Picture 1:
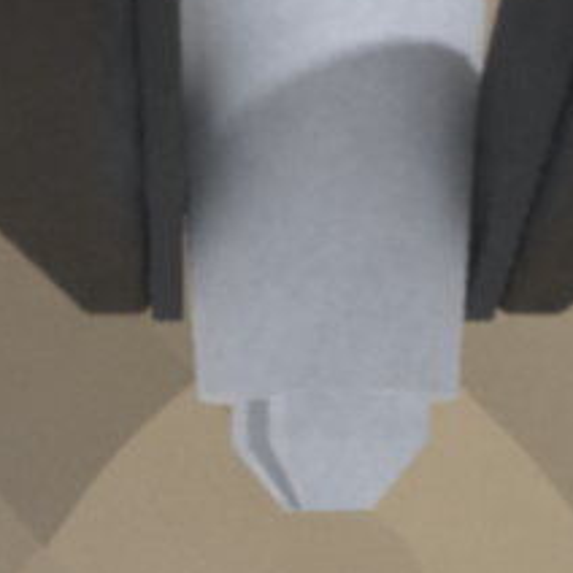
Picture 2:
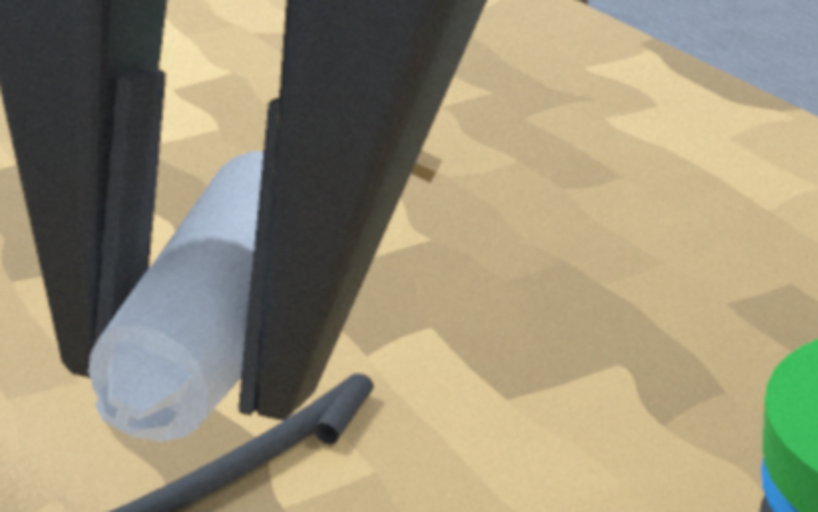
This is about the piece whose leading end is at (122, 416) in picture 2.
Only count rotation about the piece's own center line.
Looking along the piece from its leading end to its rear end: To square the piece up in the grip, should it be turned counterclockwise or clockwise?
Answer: counterclockwise
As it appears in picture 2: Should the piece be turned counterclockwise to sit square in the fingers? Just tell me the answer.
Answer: yes
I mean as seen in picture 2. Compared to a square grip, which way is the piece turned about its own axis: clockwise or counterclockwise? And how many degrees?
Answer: 19 degrees clockwise
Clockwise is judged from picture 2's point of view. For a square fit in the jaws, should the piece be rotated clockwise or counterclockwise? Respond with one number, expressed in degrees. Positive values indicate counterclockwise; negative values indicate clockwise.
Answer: 19
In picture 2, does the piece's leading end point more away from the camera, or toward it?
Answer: toward
